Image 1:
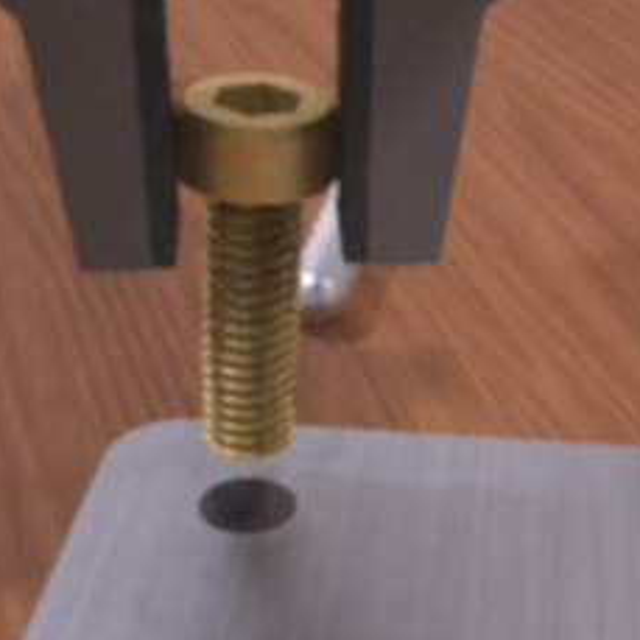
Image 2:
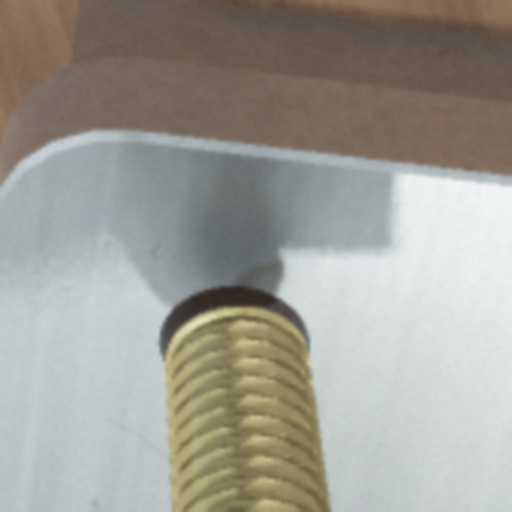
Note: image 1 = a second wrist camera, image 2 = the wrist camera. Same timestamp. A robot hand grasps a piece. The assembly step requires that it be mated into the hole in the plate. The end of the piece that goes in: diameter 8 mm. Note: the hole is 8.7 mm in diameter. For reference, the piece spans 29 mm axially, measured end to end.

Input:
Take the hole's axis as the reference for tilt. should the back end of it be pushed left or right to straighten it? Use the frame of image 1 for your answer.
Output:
left
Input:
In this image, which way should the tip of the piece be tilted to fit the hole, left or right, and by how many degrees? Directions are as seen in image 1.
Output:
Right, 3 degrees
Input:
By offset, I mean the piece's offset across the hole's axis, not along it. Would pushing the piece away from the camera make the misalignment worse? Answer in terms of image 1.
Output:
Yes
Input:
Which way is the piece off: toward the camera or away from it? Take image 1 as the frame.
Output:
Away from the camera, 3 mm.
